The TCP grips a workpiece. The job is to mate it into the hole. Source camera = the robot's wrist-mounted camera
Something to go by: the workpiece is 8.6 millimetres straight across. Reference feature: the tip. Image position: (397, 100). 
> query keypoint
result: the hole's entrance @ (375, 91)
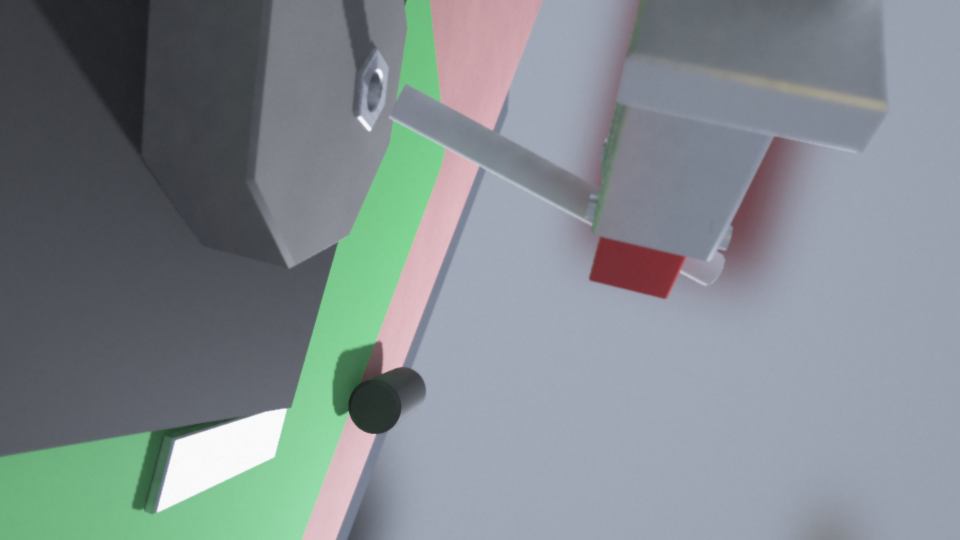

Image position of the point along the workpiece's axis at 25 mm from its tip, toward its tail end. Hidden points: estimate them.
(494, 152)

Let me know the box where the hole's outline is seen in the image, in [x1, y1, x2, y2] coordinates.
[367, 71, 382, 110]

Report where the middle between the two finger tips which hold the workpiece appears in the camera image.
(637, 243)

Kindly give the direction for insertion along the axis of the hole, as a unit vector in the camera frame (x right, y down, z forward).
[-0.96, -0.24, 0.14]

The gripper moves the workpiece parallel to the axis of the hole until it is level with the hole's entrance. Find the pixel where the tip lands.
(375, 96)

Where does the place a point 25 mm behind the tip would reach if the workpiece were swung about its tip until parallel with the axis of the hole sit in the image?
(504, 123)

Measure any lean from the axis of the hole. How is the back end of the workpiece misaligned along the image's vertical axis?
Tilted down

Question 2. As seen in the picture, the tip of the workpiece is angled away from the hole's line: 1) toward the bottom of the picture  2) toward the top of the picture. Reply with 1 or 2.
2

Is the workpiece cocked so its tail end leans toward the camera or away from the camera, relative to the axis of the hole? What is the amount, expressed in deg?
Away, 15°

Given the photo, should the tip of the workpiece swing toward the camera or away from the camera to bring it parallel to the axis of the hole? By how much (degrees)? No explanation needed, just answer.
Away, 15°

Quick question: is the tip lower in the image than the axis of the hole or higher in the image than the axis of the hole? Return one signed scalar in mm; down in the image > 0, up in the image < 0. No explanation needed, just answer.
1

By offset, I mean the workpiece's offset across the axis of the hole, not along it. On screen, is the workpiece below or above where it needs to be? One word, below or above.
below

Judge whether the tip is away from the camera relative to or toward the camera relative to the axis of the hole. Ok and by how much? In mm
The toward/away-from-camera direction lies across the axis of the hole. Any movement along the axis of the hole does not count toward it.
Away, 1 mm

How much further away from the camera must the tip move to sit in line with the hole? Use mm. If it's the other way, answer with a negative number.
-1
